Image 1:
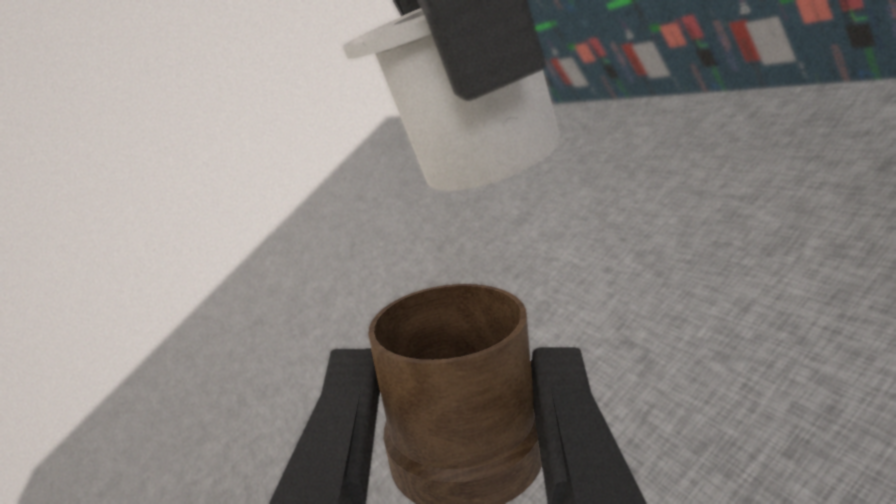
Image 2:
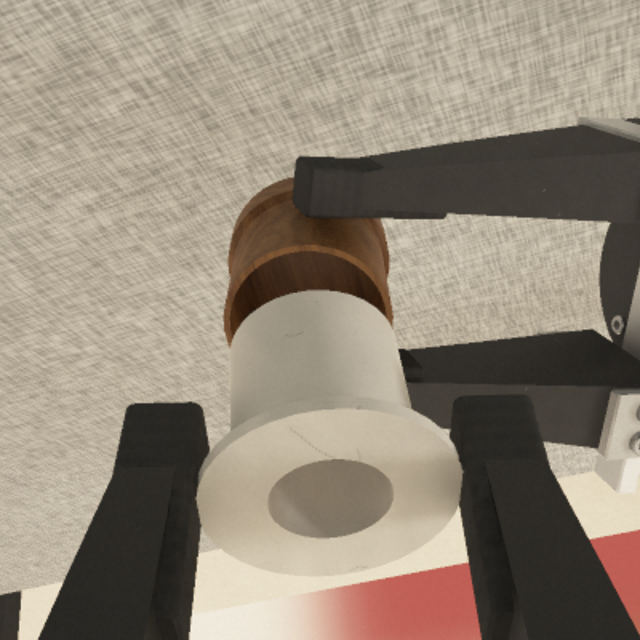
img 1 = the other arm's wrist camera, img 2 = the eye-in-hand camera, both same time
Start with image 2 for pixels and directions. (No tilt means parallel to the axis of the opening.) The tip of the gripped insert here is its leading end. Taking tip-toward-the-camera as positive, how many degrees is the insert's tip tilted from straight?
13 degrees

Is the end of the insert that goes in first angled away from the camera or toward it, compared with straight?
toward

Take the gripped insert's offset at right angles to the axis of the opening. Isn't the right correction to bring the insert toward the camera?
No

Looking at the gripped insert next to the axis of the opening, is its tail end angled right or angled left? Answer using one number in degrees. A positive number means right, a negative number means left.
5

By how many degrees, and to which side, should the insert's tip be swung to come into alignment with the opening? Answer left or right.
5 degrees, right

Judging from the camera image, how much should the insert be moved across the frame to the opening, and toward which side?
0.9 mm toward the left

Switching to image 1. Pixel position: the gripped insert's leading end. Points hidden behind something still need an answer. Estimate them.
(491, 156)

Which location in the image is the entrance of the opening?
(446, 318)

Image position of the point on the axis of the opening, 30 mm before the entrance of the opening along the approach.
(427, 181)

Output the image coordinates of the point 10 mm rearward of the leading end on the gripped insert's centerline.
(474, 106)

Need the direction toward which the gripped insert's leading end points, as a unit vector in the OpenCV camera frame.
[0.34, 0.82, 0.45]

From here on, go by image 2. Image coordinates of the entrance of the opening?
(308, 322)

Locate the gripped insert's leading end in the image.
(313, 354)

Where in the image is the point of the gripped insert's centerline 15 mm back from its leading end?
(321, 427)

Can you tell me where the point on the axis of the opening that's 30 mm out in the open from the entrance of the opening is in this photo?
(307, 410)

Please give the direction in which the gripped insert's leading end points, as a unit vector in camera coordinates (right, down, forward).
[-0.07, -0.60, 0.79]

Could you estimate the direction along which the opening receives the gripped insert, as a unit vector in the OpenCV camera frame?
[0.02, -0.41, 0.91]

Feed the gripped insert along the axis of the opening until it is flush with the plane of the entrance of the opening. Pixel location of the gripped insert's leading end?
(312, 264)

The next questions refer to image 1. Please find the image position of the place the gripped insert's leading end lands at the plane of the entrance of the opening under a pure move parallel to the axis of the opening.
(506, 311)
